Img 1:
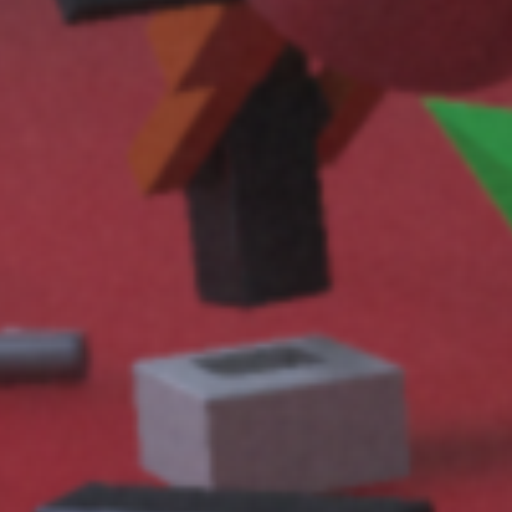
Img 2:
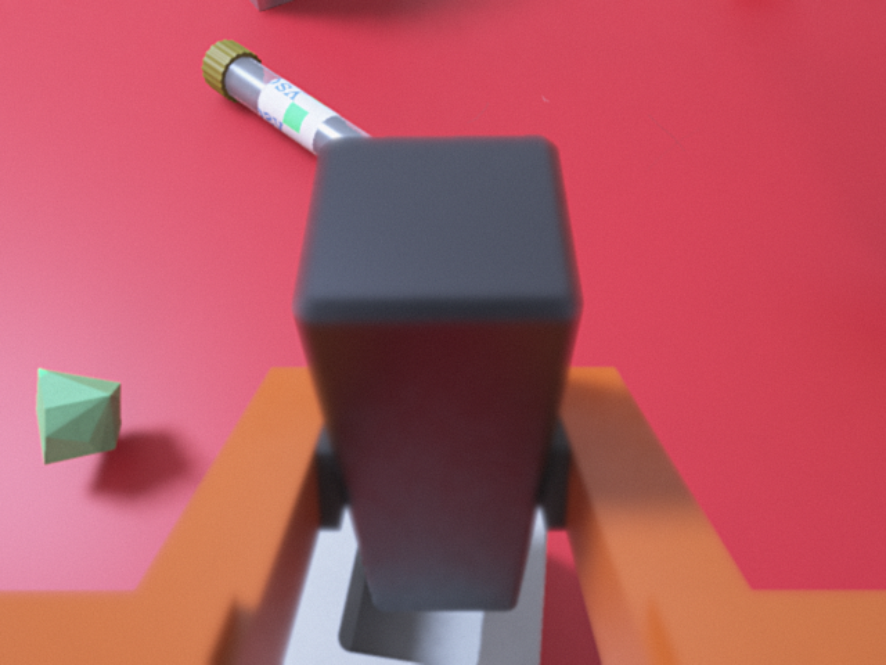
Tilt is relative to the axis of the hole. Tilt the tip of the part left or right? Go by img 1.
Left

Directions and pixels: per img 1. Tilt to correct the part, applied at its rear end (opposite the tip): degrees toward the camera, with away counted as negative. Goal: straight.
2.7°

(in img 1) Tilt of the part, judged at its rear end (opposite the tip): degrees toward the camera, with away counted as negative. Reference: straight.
-2.7°

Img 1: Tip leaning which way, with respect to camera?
Toward the camera.

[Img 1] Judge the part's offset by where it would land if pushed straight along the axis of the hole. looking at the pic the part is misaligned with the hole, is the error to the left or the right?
to the right

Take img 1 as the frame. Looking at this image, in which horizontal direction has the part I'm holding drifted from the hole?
To the right.

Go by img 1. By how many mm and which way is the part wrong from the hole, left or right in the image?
2 mm right

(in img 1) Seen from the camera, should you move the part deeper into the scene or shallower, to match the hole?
Shallower
